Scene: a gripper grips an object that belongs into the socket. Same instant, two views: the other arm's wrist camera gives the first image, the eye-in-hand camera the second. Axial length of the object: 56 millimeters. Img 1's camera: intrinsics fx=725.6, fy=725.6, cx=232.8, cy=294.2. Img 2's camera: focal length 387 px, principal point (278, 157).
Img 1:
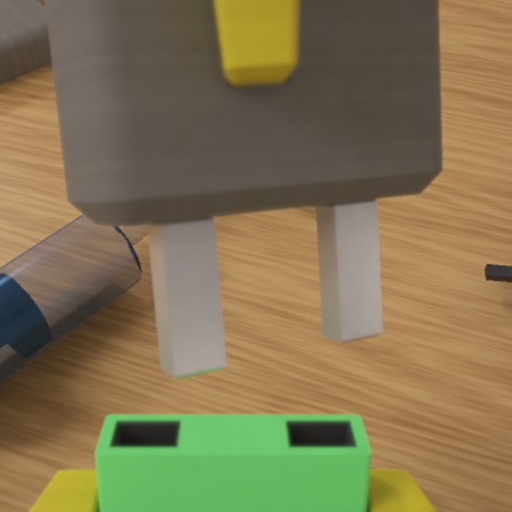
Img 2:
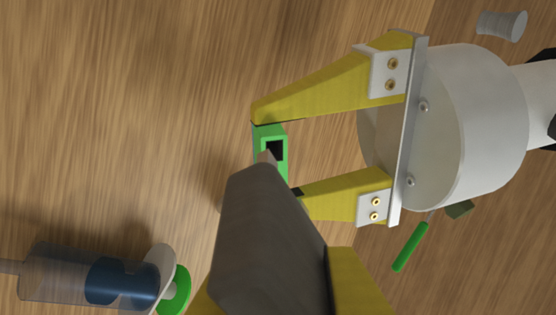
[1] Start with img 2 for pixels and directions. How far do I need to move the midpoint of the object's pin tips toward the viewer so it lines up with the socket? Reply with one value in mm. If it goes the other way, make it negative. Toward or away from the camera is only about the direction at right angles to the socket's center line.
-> -4.8

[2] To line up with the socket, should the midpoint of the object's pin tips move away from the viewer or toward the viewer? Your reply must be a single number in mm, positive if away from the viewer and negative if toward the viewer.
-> 4.8

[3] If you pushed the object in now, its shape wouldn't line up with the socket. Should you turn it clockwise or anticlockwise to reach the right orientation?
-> Turn it clockwise.

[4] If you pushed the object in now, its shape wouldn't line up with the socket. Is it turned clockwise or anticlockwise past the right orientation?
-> It's turned anticlockwise past it.

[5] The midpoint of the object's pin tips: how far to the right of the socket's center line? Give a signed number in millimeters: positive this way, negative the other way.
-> 2.3

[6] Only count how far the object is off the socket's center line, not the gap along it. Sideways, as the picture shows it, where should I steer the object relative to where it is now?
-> Further left

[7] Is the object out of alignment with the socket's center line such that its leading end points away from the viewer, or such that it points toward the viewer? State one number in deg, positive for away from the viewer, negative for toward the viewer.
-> 0

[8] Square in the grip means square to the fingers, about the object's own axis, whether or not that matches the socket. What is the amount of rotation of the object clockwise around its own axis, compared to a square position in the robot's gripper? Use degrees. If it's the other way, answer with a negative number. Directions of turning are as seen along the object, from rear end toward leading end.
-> -27

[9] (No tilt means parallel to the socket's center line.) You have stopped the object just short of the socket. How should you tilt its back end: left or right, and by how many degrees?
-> Right, 13°

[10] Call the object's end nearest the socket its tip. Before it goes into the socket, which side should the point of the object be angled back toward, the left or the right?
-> It should be angled back toward the left.
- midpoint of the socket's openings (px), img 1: (233, 433)
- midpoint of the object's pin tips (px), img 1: (277, 353)
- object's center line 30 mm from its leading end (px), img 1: (260, 94)
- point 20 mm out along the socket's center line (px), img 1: (233, 286)
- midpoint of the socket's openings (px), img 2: (275, 178)
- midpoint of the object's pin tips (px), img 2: (284, 182)
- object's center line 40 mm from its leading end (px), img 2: (286, 283)
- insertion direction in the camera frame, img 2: [-0.21, -0.47, 0.86]
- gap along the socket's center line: 11.6 mm
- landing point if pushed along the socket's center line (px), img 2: (276, 165)
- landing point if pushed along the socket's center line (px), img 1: (275, 437)
